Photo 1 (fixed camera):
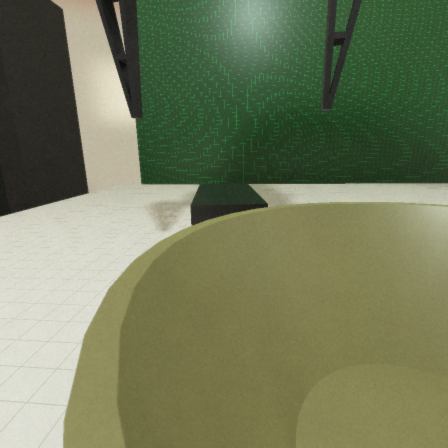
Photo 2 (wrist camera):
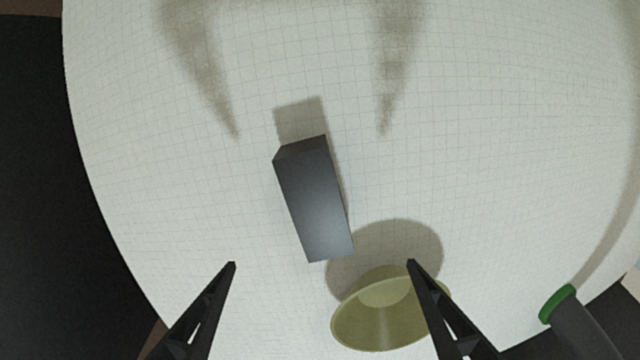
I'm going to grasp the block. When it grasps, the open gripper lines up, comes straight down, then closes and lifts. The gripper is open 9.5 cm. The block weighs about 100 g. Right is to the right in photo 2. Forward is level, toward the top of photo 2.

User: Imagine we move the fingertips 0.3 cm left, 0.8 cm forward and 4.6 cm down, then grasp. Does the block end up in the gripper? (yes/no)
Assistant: yes

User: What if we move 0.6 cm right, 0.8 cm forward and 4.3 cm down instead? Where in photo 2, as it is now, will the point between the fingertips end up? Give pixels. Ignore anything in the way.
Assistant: (329, 215)

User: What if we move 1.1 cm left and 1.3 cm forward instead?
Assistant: (300, 247)
